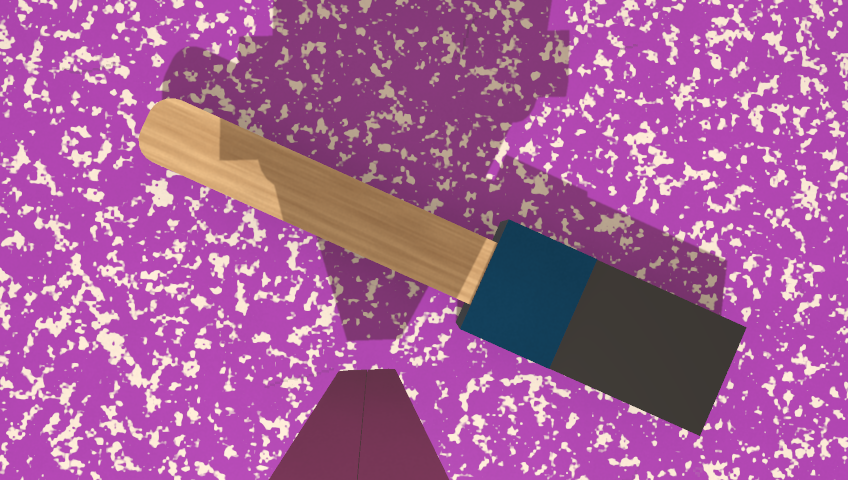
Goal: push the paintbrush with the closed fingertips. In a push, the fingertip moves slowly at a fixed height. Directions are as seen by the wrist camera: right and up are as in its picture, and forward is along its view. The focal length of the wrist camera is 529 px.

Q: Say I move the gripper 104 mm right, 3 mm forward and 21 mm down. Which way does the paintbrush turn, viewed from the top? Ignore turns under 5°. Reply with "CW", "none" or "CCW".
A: none

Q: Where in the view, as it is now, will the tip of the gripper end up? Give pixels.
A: (748, 450)
